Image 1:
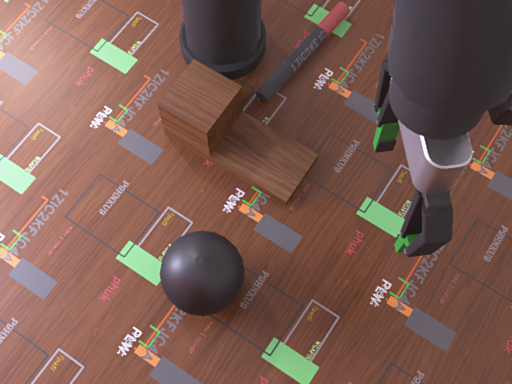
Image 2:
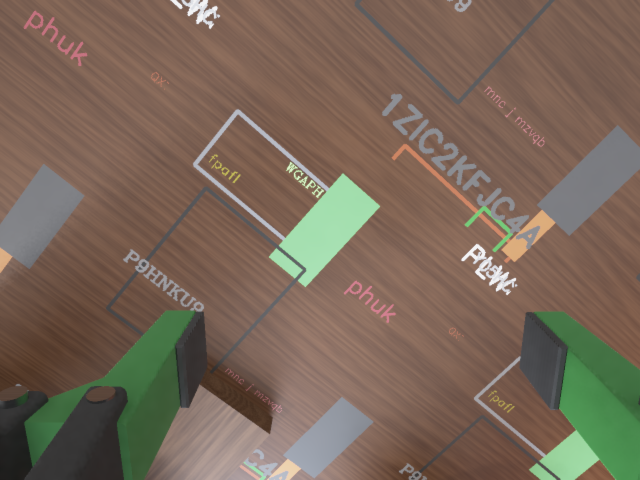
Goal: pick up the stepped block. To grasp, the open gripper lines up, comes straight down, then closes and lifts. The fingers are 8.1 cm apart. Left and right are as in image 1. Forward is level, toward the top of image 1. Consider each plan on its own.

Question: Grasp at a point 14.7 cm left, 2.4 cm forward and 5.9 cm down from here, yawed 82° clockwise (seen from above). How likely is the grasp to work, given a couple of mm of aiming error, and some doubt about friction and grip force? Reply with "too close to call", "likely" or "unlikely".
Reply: unlikely

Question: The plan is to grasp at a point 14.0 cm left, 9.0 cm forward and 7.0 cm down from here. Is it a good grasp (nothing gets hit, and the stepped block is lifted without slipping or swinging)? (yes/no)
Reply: no
